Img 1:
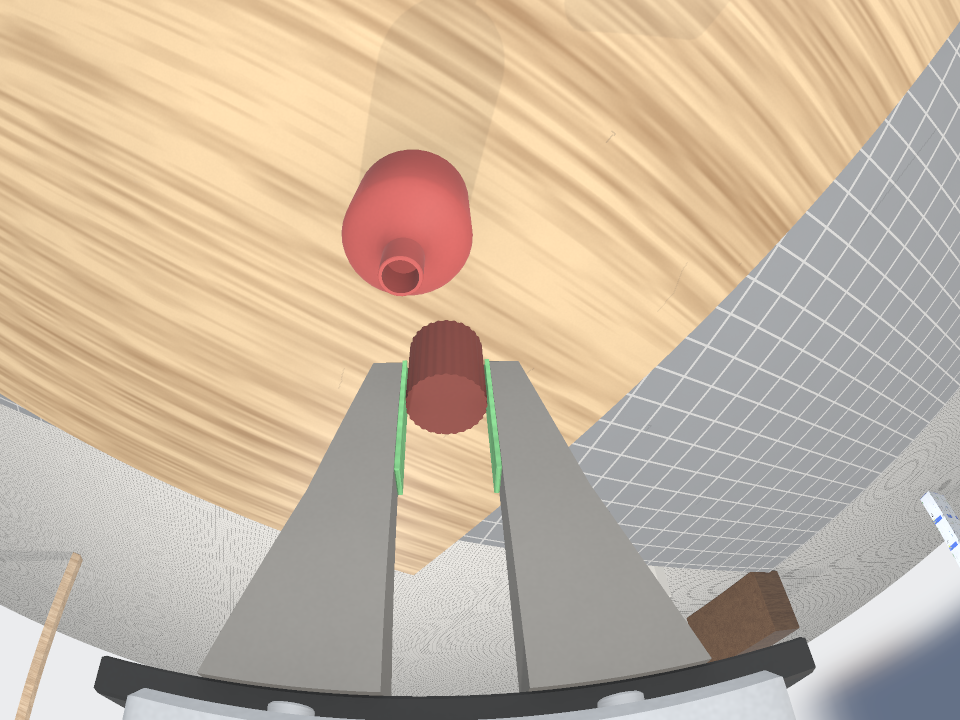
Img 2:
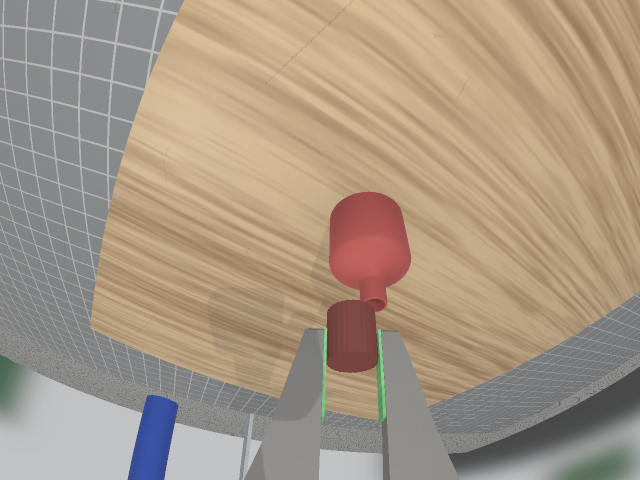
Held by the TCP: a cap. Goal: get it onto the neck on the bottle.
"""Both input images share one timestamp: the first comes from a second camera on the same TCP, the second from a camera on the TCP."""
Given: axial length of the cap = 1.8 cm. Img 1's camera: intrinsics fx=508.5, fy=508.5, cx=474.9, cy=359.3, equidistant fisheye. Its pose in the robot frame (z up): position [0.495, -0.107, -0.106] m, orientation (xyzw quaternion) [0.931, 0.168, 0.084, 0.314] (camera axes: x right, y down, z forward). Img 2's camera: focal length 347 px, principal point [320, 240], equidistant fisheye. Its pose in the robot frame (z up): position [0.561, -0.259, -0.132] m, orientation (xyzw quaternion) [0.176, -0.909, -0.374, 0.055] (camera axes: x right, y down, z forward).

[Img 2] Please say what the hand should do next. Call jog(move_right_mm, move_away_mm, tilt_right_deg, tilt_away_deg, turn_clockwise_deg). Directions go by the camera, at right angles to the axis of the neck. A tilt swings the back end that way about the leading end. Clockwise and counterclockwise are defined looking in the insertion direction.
jog(8.4, 13.6, 0, -1, 0)
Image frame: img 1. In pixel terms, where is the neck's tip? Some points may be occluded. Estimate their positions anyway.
[400, 276]
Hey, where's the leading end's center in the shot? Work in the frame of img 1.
[446, 350]
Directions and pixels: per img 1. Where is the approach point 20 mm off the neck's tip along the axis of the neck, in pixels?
[393, 325]
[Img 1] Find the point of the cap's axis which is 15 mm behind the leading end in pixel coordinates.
[446, 394]
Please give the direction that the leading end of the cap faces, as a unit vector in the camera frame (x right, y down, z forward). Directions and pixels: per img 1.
[-0.05, -0.60, 0.79]
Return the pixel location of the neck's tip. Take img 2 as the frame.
[374, 305]
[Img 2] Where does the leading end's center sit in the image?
[351, 313]
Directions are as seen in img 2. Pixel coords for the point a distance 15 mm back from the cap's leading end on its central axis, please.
[352, 353]
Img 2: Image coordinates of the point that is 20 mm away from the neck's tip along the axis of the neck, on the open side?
[377, 351]
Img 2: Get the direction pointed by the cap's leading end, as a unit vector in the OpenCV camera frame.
[0.03, -0.71, 0.71]
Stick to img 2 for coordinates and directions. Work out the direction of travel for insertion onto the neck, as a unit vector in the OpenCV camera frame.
[0.03, -0.70, 0.71]
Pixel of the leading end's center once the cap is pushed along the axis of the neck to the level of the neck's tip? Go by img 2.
[350, 285]
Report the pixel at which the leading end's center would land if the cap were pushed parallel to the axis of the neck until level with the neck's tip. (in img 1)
[445, 320]
